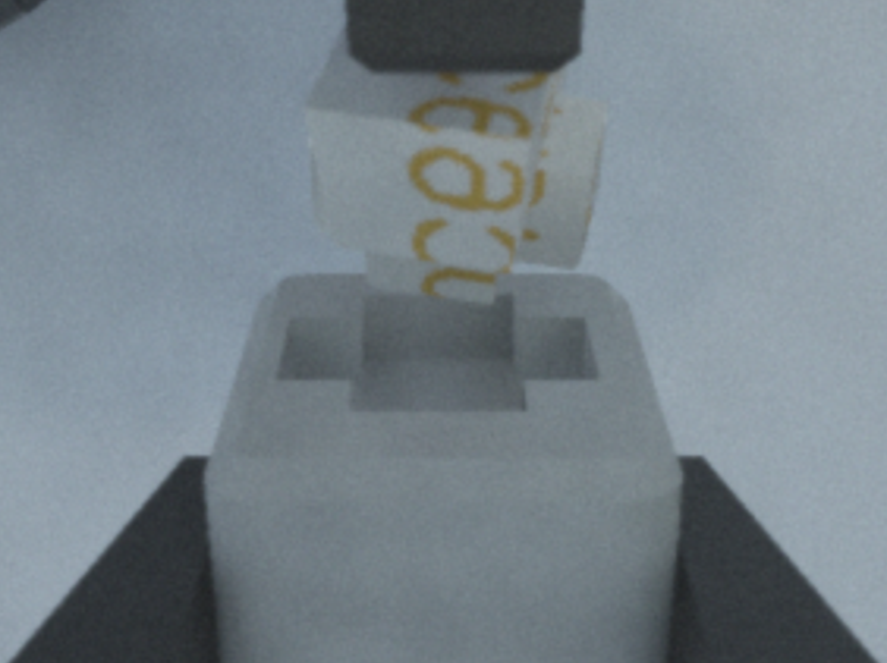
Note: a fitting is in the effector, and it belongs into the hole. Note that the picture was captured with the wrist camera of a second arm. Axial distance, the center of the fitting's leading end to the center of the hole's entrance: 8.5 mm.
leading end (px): (458, 214)
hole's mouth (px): (437, 346)
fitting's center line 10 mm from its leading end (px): (461, 110)
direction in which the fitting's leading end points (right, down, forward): [-0.02, 0.67, 0.74]
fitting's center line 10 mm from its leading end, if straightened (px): (458, 91)
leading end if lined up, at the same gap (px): (437, 245)
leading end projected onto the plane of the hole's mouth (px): (457, 311)
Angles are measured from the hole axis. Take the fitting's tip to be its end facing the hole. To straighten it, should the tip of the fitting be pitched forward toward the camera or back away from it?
The tip should be pitched forward toward the camera.
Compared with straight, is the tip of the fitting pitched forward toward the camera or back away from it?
The tip is pitched back away from the camera.
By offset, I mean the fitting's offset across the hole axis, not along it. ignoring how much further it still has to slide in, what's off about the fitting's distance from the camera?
it's too far
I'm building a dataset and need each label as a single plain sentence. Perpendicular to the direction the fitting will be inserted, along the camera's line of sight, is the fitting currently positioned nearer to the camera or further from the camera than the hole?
It is positioned further from the camera.
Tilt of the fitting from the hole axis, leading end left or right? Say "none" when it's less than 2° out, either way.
none
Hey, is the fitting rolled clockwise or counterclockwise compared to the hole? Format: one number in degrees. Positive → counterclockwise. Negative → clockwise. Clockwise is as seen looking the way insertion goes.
-12
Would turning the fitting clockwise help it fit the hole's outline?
No.
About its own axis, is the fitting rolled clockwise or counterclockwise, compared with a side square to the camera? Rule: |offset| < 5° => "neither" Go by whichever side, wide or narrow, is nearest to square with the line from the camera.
clockwise
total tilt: 21°
